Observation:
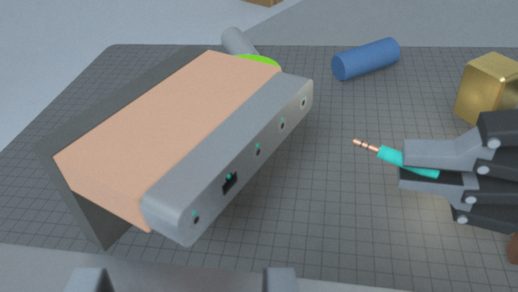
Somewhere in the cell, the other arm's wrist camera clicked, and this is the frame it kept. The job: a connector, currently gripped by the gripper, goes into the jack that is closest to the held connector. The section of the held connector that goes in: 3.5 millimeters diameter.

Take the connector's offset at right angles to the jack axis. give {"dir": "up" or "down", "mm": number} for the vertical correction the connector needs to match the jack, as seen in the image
{"dir": "down", "mm": 4}
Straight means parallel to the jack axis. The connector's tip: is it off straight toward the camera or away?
Toward, by 8°.
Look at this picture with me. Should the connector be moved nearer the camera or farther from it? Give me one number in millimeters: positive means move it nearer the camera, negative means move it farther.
+2 mm
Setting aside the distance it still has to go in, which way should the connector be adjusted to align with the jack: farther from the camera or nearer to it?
Nearer
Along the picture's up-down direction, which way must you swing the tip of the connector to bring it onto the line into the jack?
Downward
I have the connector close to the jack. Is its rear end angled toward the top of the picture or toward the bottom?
Bottom
